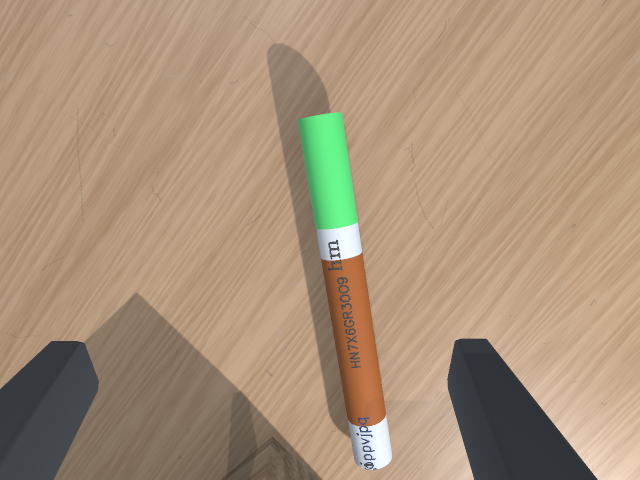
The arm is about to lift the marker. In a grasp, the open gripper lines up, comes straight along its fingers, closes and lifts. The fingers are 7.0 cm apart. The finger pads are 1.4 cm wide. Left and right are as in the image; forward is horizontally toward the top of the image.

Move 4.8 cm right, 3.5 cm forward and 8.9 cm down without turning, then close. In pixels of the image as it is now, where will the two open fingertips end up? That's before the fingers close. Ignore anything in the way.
[329, 163] and [518, 162]

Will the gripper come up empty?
Yes.
